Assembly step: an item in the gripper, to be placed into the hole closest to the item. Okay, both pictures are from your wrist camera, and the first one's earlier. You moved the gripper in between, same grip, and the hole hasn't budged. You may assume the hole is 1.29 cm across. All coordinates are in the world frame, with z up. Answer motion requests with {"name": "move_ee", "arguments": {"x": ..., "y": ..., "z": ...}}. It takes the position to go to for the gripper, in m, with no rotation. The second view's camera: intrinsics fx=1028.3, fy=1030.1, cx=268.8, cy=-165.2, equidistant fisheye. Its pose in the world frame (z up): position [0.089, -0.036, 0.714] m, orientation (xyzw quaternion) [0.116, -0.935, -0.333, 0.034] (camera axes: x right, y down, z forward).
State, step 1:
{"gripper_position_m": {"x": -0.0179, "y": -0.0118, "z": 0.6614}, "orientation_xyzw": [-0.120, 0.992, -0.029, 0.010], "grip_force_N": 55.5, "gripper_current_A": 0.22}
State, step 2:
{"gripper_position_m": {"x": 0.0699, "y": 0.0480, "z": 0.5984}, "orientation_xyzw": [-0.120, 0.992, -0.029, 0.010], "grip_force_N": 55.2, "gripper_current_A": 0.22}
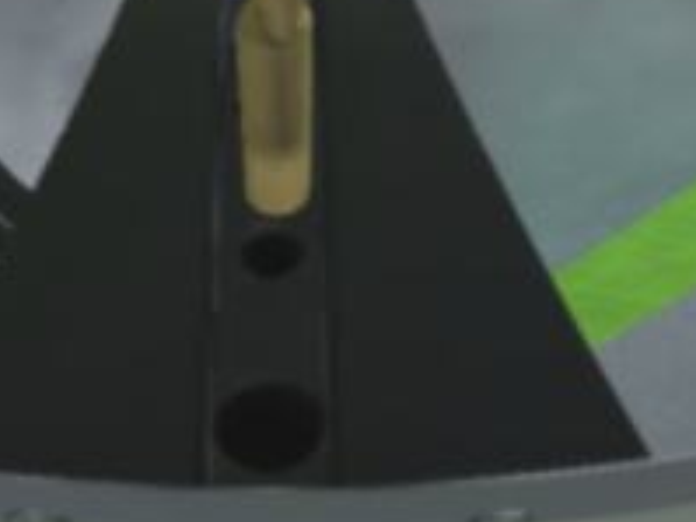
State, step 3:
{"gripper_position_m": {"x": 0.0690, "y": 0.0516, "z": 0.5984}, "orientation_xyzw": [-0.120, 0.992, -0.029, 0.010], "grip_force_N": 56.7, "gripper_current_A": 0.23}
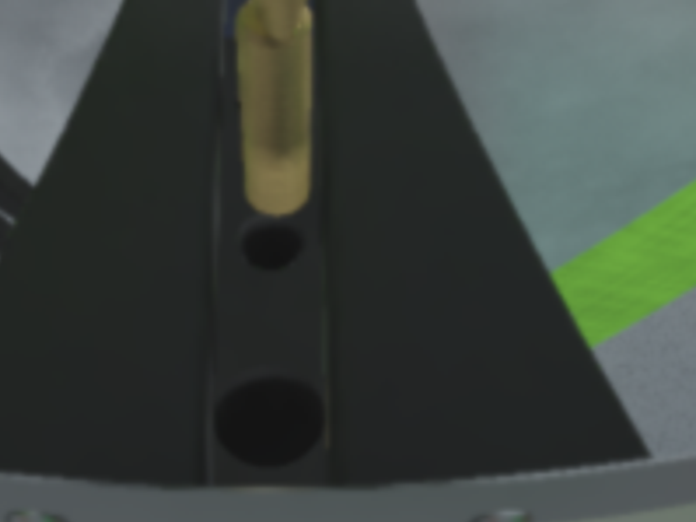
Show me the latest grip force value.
56.7 N
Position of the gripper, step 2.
{"x": 0.0699, "y": 0.0480, "z": 0.5984}
